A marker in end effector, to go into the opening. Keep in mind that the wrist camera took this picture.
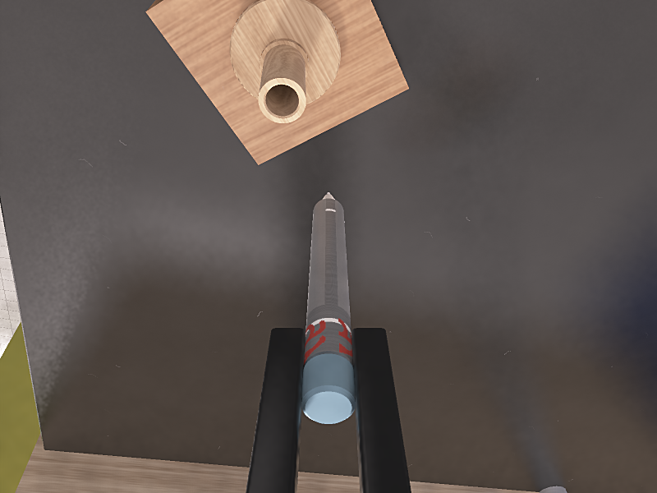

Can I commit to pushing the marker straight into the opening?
No. Swing the marker's back end 3 degrees to the right and 11 degrees further from the camera, pivoting on its leading end. Move the marker 21 mm to the left and 32 mm nearer to the camera. Then push it straight in.
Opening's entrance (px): [282, 101]
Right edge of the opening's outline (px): [298, 101]
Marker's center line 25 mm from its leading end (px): [328, 217]
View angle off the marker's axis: 24 degrees
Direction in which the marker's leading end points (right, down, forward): [0.00, -0.50, 0.87]
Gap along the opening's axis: 31 mm
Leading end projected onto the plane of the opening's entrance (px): [325, 159]
